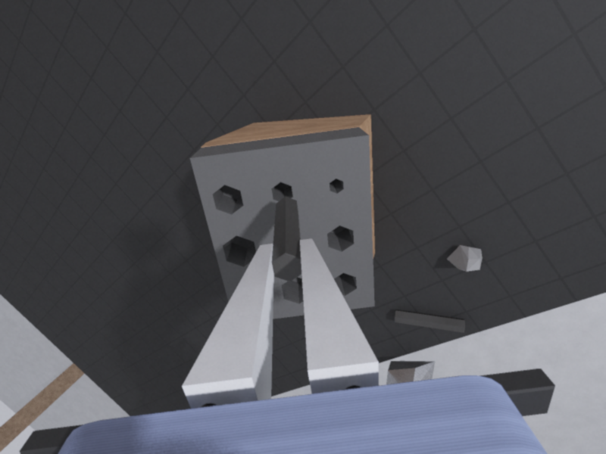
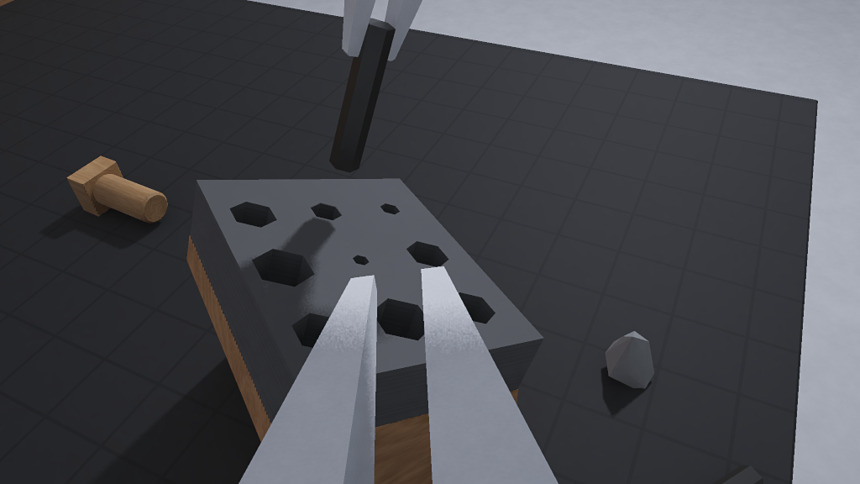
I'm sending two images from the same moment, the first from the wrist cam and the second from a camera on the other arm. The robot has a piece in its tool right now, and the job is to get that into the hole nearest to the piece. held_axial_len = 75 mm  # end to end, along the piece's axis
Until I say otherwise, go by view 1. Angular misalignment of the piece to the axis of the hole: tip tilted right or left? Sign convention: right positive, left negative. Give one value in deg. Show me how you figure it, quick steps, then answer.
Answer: Tip at [287, 207]
50 mm back along its center line: [287, 242]
If it were straight, that would be at [287, 242]
The difference has a component of 0.0 px right
At about 1.89 px/mm, that's 0.0 / 1.89 = 0.0 mm
Its back end leans asin(0.0 / 50) = 0° that way
Answer: 0

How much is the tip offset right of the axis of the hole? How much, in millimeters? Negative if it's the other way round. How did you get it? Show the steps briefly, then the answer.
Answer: Tip at [287, 207], hole at [282, 193]
Gap along the axis ≈ 28.7 mm
Pushed straight in, it lands at [287, 192]
Its miss has a component of 4.9 px right
Scale that way ≈ 1.35 px/mm
Offset = 4.9 / 1.35 = 3.6 mm
Answer: 3.6

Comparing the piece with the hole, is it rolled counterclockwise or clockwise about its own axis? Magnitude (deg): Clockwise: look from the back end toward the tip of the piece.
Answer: 0°
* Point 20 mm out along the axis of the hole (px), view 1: [282, 202]
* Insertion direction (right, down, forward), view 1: [-0.05, -0.43, 0.90]
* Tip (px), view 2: [343, 165]
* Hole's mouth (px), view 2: [326, 211]
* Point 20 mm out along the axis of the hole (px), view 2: [334, 179]
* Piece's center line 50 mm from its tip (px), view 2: [366, 74]
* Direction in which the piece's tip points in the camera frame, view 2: [-0.29, 0.81, 0.51]
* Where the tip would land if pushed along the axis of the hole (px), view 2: [332, 211]
